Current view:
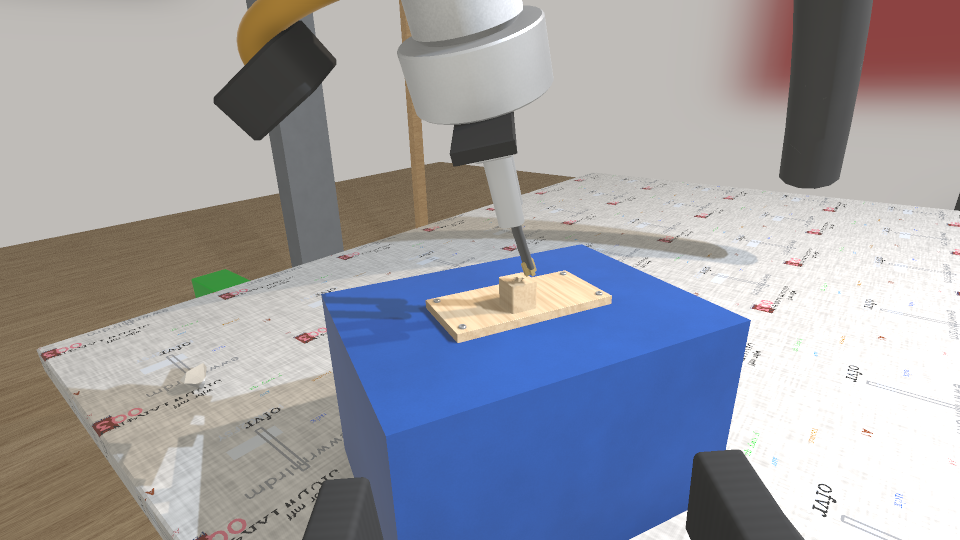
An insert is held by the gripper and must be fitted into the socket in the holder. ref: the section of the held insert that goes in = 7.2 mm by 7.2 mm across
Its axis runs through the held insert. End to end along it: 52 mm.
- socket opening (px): (517, 279)
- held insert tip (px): (530, 273)
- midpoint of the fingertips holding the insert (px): (511, 214)
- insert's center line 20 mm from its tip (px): (522, 246)
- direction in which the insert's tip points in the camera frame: [0.29, 0.73, 0.62]
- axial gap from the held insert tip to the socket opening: 5.9 mm
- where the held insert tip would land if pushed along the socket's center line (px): (530, 282)
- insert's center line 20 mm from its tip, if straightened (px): (531, 239)
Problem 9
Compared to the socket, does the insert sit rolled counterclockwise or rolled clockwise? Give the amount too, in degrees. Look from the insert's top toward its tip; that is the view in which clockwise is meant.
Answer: Unclear from this view: somewhere between 26° clockwise and 11° counterclockwise. I'd look again from closer, or from another side.
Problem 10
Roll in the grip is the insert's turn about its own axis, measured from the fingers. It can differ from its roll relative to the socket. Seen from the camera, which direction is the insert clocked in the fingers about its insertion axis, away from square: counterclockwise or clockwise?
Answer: counterclockwise
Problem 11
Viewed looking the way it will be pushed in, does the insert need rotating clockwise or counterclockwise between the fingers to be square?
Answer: clockwise
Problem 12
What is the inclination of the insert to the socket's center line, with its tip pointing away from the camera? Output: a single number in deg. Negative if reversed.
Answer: 20
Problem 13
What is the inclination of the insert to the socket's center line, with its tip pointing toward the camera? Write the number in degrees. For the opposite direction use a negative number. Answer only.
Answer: -20
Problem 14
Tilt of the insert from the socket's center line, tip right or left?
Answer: right
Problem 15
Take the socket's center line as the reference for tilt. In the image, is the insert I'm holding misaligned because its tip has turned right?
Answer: Yes
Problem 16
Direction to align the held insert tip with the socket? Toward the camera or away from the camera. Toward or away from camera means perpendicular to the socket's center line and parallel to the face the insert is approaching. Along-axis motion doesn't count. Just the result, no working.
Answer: away
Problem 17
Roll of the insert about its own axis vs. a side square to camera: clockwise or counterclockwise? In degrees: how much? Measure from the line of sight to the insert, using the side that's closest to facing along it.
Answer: Can't tell exactly from this view: probably between 5° counterclockwise and 42° counterclockwise. A closer look or another angle would help.
